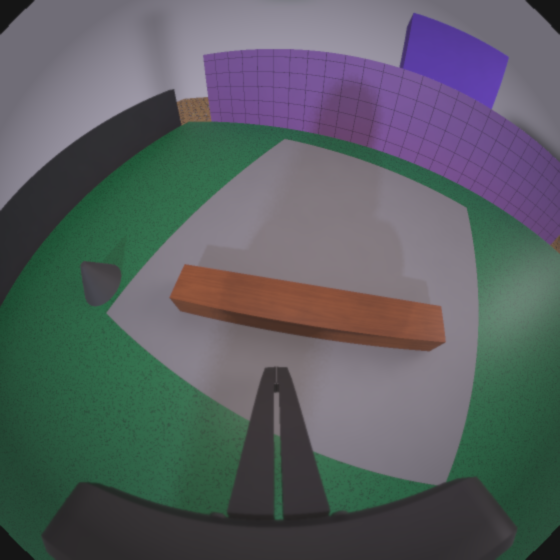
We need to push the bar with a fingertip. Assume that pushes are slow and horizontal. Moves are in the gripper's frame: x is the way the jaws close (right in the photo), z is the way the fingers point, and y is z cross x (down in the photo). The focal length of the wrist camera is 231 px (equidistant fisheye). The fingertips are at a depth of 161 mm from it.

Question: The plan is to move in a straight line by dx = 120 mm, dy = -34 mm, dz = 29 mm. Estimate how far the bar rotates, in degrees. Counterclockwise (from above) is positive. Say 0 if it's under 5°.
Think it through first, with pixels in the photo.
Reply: The push goes from [276, 370] to [407, 311].
In the photo, it goes mostly right.
The center of mass is at [313, 312].
The push's line passes below the center of mass.
Pushing right, below the center of mass, turns it counterclockwise.
Answer: 13
